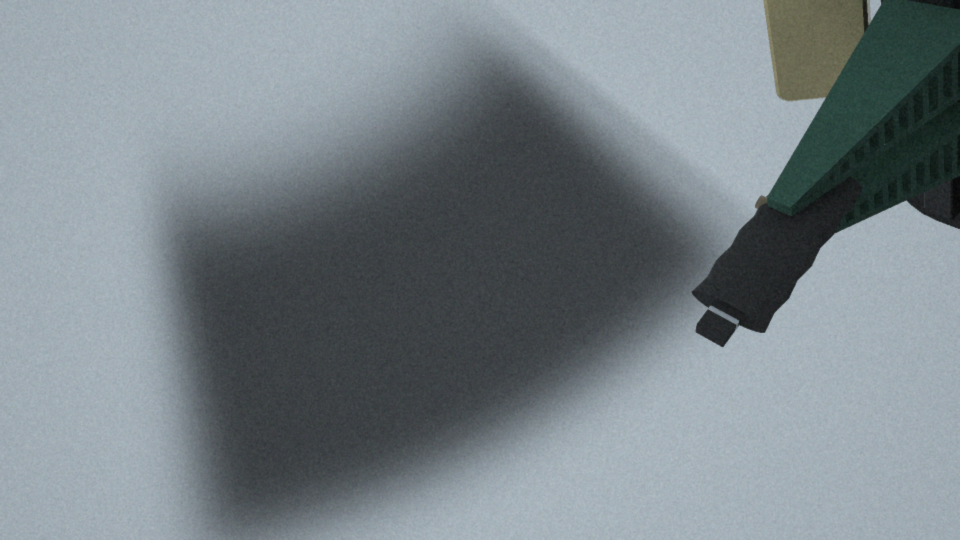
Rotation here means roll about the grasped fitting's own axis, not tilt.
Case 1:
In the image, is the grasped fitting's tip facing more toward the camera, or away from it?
toward

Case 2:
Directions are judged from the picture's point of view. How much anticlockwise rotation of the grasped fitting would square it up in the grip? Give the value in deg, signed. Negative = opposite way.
+18
